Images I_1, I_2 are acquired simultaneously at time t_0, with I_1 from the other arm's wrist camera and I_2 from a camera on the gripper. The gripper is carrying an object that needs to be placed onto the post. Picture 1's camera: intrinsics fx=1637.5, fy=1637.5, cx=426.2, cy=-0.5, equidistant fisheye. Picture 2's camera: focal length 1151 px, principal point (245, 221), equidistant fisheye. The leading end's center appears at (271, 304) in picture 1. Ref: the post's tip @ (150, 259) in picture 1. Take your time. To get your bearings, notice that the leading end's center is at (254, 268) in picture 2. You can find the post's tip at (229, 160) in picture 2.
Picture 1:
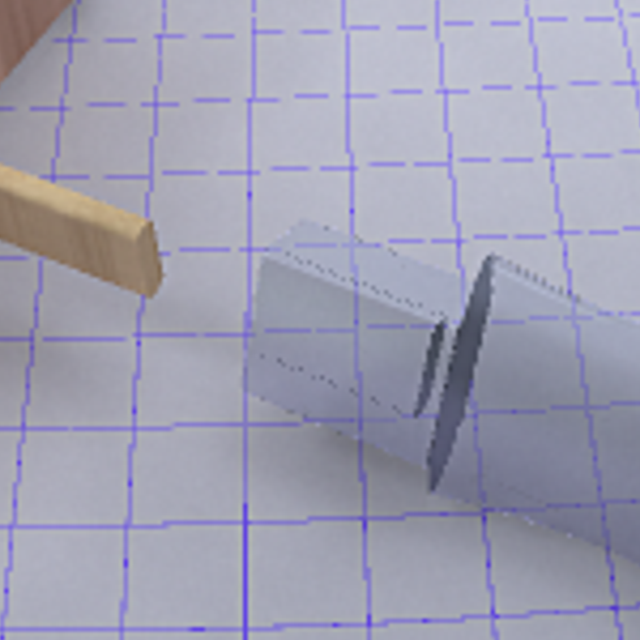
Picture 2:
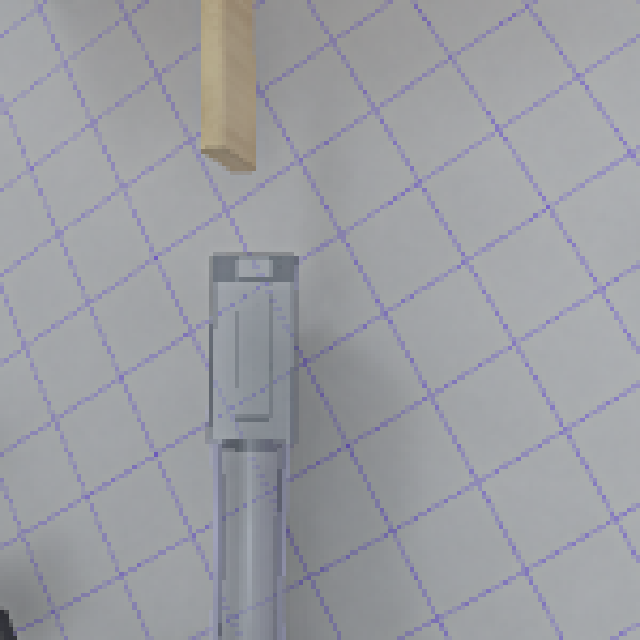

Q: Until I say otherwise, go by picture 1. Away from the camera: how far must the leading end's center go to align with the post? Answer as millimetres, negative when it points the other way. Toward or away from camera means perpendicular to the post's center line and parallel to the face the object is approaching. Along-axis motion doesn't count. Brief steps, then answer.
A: Picture 1: leading end at (271, 304), post at (150, 259)
Picture 2: leading end at (254, 268), post at (229, 160)
Let g be the gap along the axis, d the offset away from picture 1's camera, and s the offset downward in picture 1
s ≈ 0.0 mm
In picture 1 it looks 13.9 mm out along the axis: 0.92 g + 0.4 d = 13.9
In picture 2 it looks 3.0 mm across the axis (right is positive): 0.85 d - 0.53 s = 3.0
Solving: g = 13.6 mm, d = 3.5 mm
Final answer: -3.5

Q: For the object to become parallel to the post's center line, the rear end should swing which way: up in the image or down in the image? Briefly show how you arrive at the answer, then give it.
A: Leading end at (271, 304)
30 mm back along its center line: (529, 405)
If it were straight, that would be at (533, 396)
The difference has a component of 9.8 px down in the image
At about 9.72 px/mm, that's 9.8 / 9.72 = 1.0 mm
Its rear end leans asin(1.0 / 30) = 2° that way, so its leading end points up in the image
Final answer: Up

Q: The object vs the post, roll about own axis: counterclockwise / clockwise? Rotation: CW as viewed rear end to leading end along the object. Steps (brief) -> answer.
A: Across its leading end, its midline runs from (261, 372) to (283, 233)
Matched to the post, that would run from (277, 352) to (265, 252)
So it's rolled about 24° clockwise
Final answer: Clockwise
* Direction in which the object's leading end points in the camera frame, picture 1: [-0.90, -0.29, 0.32]
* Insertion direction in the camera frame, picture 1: [-0.92, -0.26, 0.30]
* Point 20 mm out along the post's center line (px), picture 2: (230, 316)
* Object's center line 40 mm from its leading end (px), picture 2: (248, 592)
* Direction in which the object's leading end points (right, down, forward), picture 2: [0.02, -0.97, 0.25]
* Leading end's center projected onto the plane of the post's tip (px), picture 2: (252, 164)
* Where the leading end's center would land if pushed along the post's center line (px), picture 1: (162, 264)
